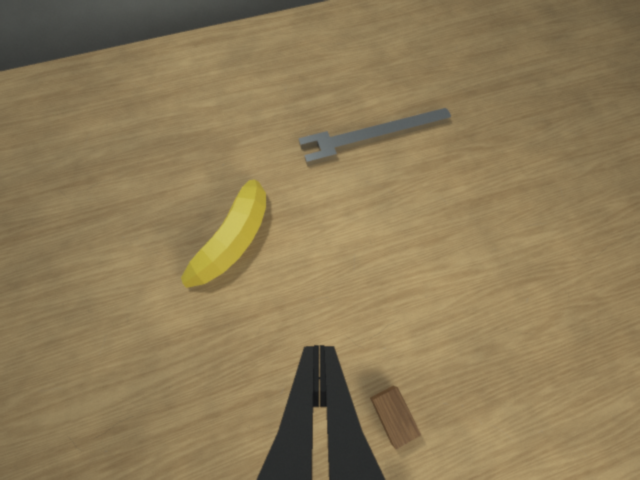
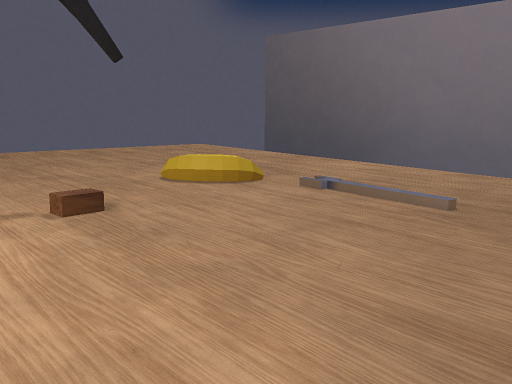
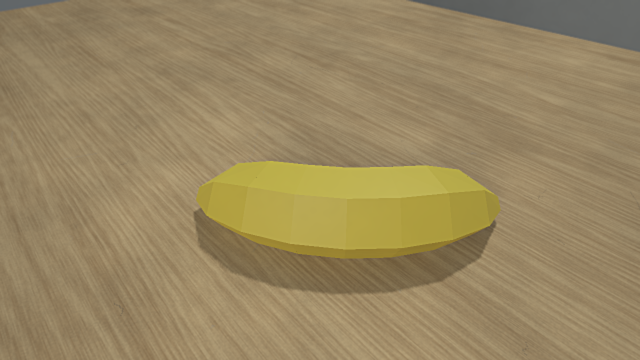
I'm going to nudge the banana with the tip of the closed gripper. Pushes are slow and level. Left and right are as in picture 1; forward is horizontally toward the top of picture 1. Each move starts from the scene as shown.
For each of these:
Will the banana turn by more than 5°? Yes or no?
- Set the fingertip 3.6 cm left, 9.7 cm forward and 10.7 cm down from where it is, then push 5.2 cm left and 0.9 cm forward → No
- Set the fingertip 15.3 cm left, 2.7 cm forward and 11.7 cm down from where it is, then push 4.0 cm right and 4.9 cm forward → No
